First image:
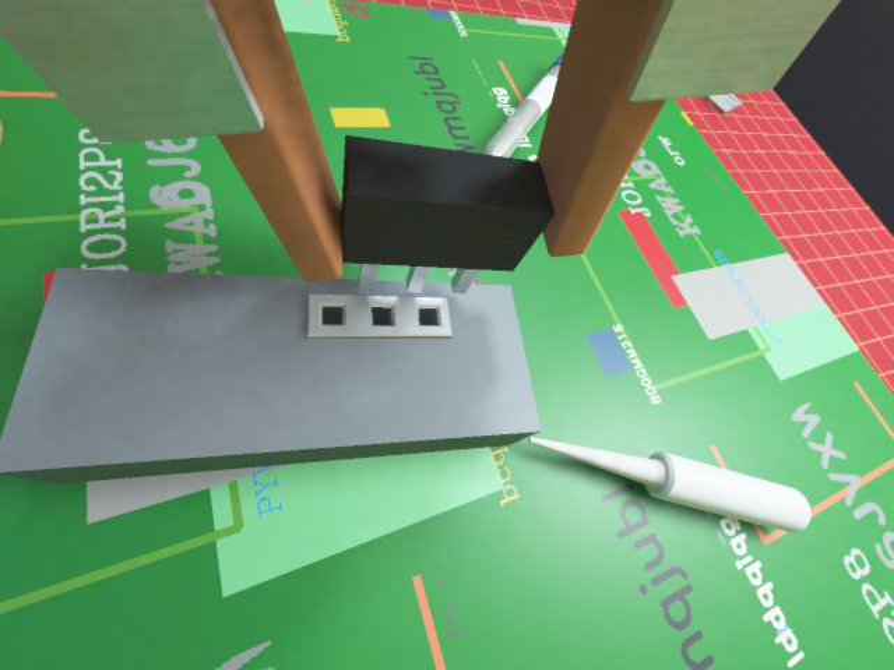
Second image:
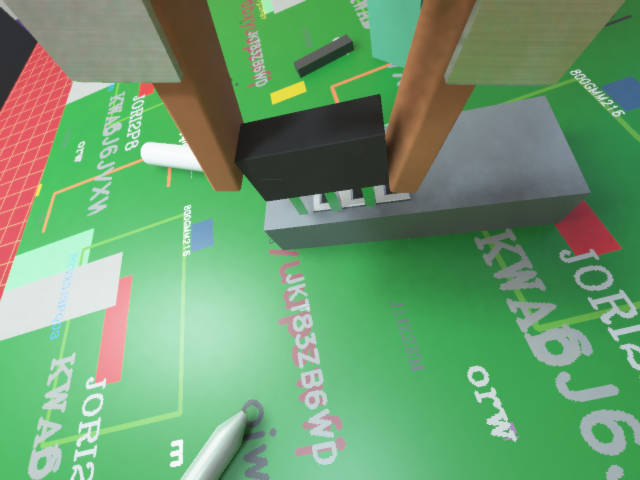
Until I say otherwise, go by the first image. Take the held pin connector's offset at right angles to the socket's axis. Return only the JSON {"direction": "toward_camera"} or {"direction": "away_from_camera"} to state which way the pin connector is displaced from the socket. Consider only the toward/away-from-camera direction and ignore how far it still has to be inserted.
{"direction": "away_from_camera"}
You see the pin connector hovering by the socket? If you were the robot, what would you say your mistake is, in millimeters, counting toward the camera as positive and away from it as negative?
-9.2 mm
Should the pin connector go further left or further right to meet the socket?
left
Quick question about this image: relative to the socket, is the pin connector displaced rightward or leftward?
It's displaced rightward.
